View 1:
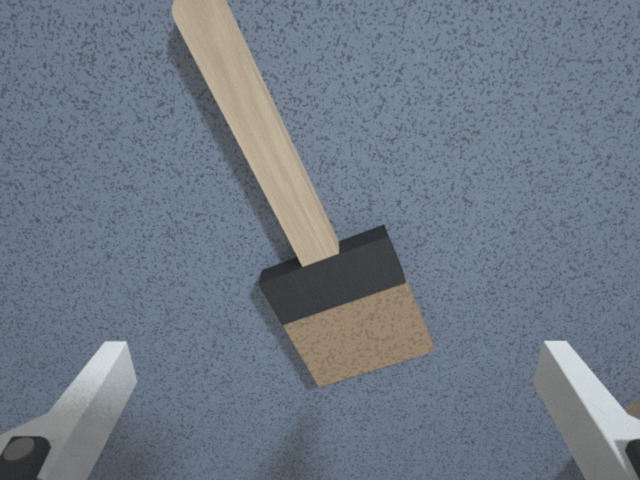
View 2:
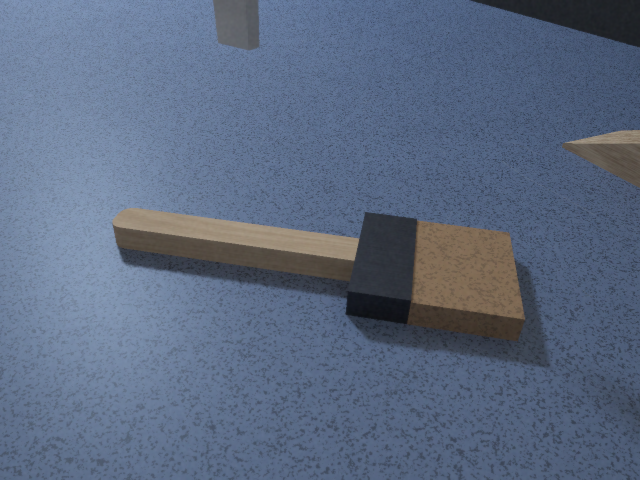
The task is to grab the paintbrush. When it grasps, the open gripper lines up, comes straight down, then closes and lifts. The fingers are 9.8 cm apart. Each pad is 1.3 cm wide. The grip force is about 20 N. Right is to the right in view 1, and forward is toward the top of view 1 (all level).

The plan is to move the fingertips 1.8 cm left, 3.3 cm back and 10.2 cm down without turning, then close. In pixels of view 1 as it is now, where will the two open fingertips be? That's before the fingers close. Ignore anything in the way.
(189, 267) and (396, 266)

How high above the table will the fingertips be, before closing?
0.7 cm

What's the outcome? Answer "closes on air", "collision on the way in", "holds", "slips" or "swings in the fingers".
collision on the way in

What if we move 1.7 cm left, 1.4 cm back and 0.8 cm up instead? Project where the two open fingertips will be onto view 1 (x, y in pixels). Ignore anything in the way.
(62, 429) and (468, 430)

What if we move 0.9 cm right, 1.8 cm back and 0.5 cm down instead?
(185, 401) and (550, 402)

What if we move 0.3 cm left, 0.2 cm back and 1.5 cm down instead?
(144, 330) and (505, 330)

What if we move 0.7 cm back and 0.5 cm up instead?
(129, 400) and (540, 401)

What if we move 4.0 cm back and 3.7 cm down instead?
(193, 377) and (470, 377)

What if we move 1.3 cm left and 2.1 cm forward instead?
(56, 291) and (497, 289)

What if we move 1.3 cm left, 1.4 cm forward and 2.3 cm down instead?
(107, 265) and (465, 263)

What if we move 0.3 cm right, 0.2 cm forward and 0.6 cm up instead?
(134, 373) and (564, 373)
